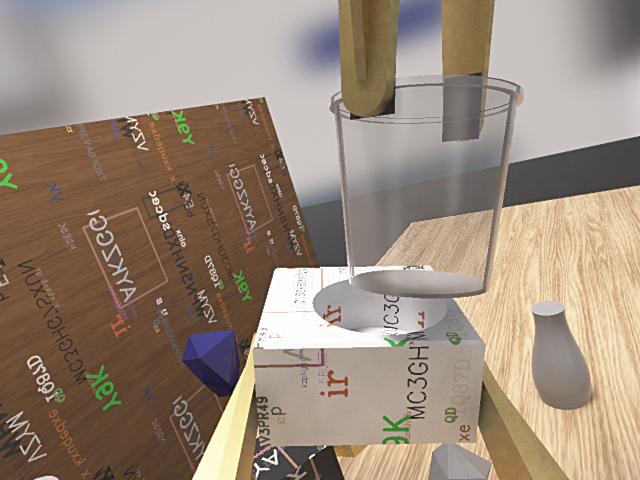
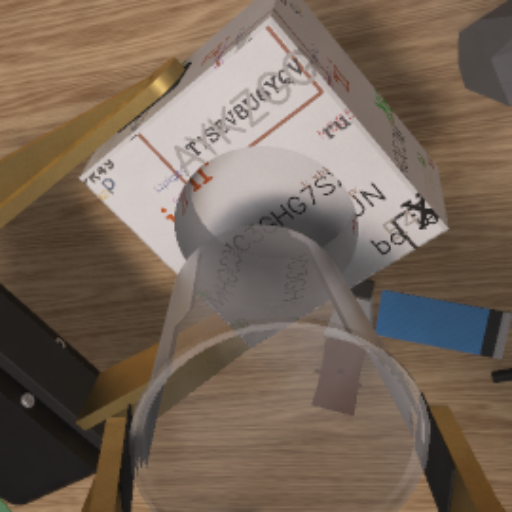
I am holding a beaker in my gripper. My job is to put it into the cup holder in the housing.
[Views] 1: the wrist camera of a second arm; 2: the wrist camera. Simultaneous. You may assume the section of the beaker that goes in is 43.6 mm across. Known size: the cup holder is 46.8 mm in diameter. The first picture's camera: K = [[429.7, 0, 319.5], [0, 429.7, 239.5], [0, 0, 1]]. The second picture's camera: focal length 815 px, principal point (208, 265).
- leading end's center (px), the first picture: (417, 283)
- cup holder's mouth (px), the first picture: (378, 301)
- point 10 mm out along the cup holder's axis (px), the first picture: (378, 275)
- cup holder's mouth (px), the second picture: (264, 230)
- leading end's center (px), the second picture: (257, 303)
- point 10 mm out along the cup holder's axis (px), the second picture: (260, 251)
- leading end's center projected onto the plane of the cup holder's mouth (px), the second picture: (262, 279)
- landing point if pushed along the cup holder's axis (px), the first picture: (415, 314)
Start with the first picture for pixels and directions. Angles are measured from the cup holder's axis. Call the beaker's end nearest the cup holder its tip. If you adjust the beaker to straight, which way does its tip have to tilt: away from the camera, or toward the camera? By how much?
Away from the camera, 12 degrees
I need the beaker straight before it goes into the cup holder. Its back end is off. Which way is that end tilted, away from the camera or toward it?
Away from the camera.
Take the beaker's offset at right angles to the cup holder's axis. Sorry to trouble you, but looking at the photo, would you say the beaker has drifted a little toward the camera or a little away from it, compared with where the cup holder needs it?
toward
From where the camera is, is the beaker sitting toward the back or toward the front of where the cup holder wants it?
front
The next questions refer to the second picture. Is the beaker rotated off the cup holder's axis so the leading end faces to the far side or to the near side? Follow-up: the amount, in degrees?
far side, 8°
